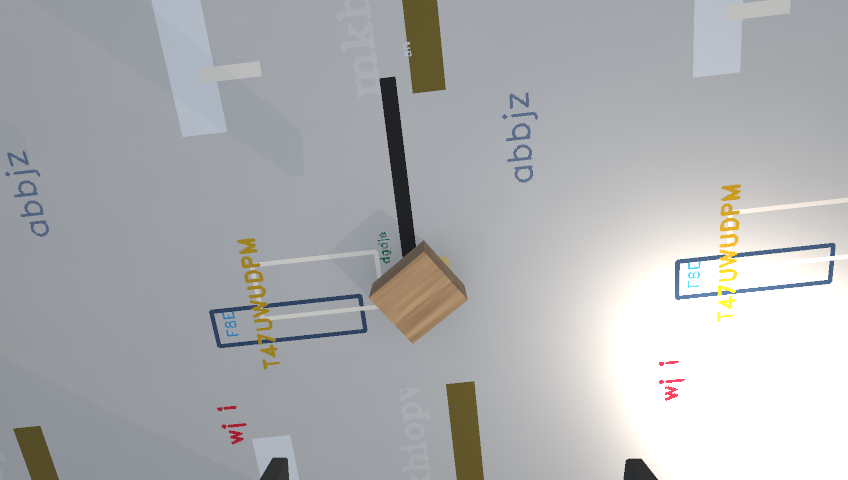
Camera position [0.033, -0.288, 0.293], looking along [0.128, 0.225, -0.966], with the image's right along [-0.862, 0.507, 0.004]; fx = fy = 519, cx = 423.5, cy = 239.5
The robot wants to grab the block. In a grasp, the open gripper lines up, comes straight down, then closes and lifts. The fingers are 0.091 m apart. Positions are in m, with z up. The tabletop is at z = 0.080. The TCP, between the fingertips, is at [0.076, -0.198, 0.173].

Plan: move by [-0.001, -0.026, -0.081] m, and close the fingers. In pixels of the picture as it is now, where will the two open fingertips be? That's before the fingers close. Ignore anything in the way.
[304, 293] and [525, 294]

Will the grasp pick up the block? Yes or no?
Yes

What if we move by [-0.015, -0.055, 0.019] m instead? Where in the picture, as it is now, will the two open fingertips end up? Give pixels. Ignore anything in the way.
[177, 320] and [609, 322]

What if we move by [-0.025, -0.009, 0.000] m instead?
[347, 413] and [694, 414]

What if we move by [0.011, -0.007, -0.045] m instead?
[285, 388] and [540, 389]

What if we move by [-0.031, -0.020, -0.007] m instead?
[350, 356] and [687, 358]
